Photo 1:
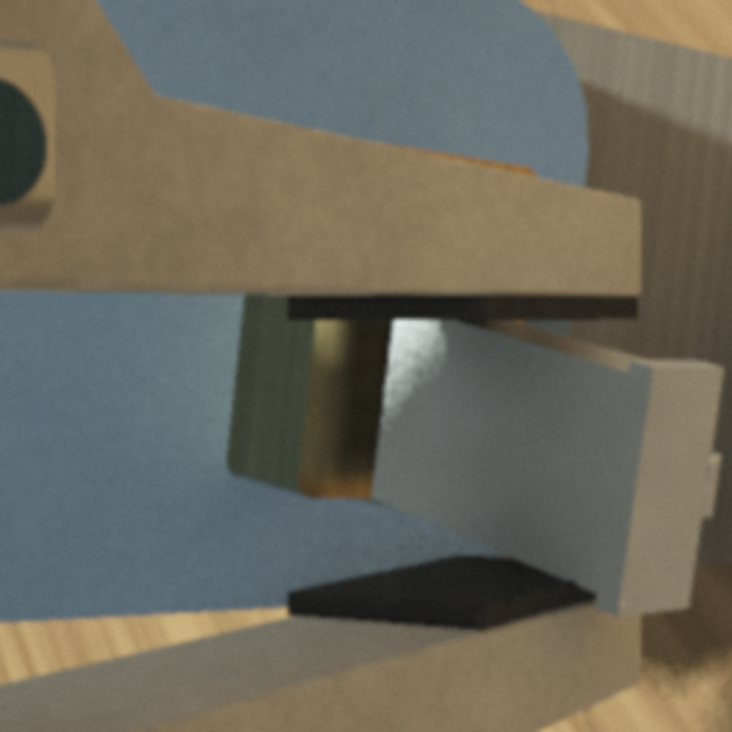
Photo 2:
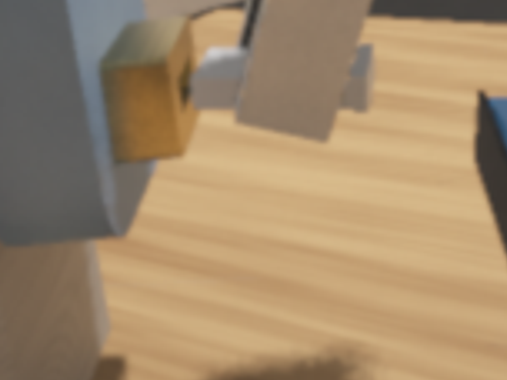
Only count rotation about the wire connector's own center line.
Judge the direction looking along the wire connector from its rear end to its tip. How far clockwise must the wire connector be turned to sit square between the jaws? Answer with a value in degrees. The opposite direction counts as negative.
-2
